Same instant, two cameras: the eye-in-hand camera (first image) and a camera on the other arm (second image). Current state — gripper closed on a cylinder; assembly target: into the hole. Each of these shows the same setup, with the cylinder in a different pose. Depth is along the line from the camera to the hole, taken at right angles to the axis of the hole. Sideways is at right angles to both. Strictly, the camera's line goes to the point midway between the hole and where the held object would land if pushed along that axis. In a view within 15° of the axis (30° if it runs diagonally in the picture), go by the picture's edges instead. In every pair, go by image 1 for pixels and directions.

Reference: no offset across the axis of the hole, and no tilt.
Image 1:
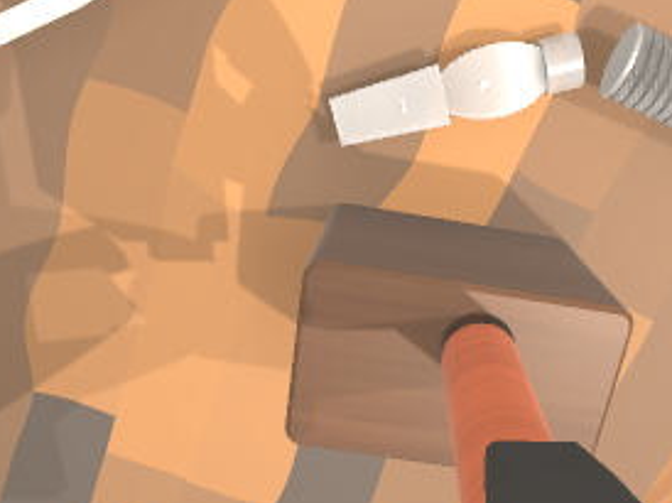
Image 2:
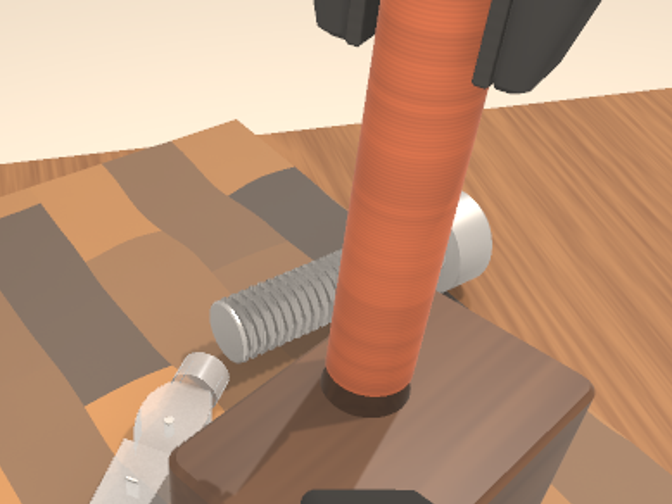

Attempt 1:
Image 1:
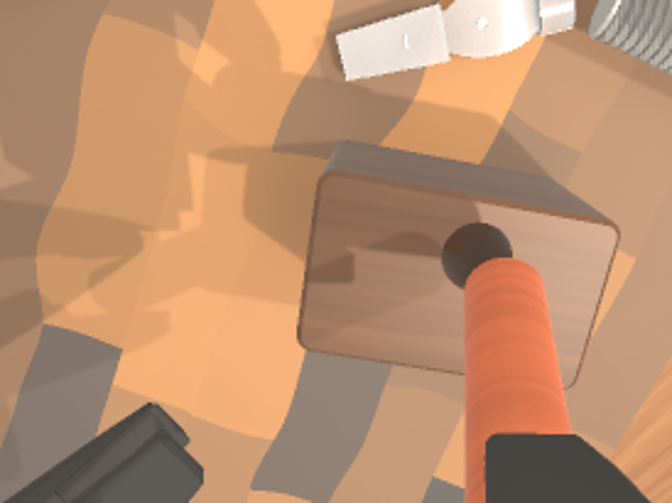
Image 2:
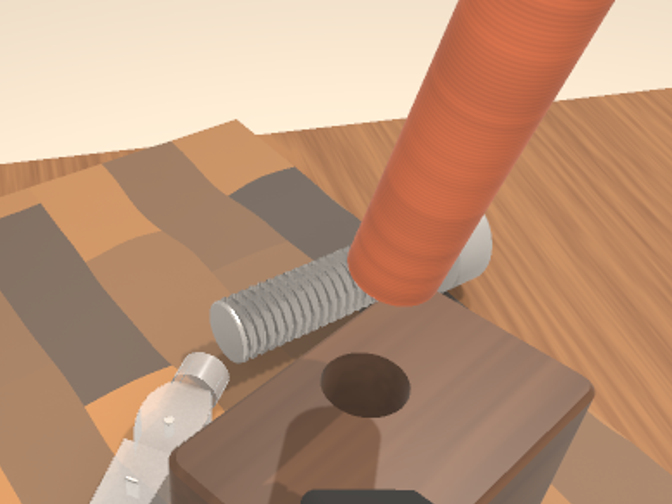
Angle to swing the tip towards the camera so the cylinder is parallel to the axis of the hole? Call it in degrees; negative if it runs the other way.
-9

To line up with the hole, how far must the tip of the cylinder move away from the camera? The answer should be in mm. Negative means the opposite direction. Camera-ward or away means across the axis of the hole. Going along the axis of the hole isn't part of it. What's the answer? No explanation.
-1

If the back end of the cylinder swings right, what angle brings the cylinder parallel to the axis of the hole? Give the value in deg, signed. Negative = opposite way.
11

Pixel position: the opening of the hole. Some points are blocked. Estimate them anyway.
[476, 257]

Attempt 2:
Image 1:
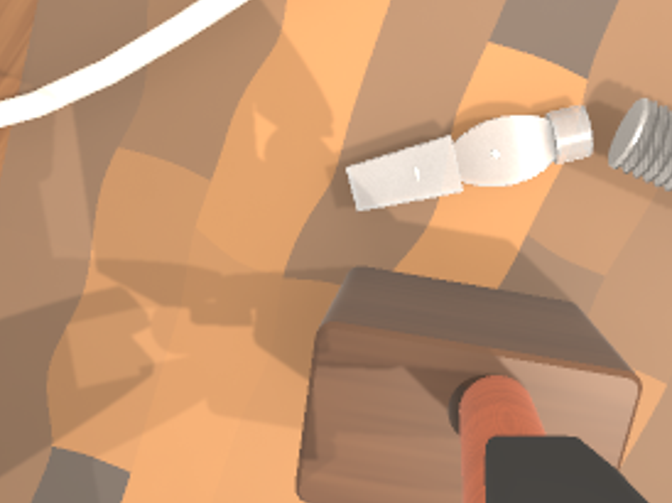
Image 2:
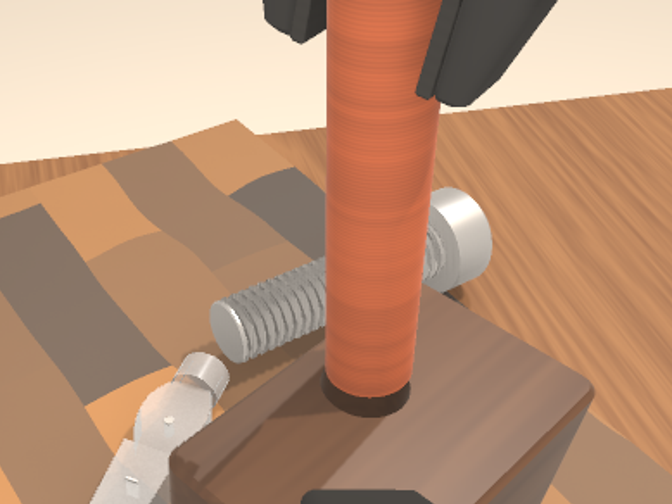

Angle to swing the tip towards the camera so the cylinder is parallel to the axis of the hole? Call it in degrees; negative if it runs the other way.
6

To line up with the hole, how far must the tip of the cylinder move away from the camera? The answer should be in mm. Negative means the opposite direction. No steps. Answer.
0

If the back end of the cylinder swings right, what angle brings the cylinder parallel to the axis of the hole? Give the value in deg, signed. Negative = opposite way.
1

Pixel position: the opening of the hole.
[485, 410]
